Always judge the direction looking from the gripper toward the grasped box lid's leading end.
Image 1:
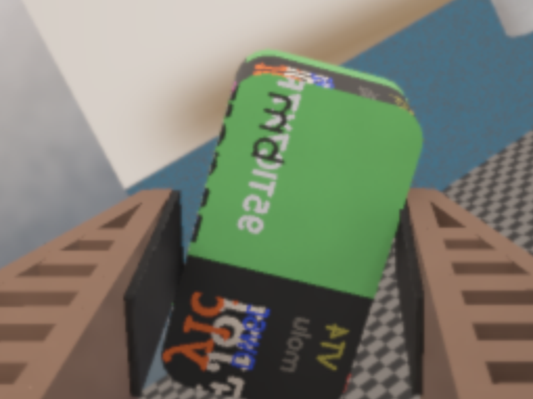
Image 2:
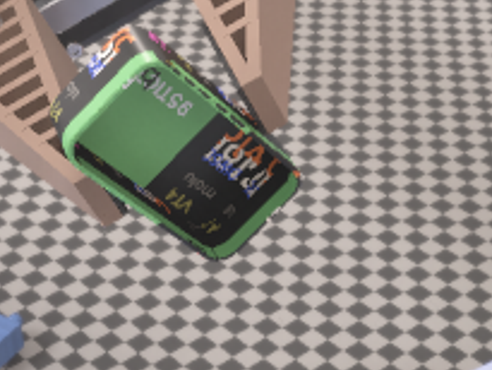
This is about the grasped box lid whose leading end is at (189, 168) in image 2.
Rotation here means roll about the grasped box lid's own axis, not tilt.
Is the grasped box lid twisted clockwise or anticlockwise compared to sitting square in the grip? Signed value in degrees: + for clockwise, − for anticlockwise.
16
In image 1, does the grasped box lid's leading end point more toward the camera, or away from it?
away
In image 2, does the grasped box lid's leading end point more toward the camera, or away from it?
toward
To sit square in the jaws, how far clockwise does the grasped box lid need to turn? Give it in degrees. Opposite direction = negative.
-16
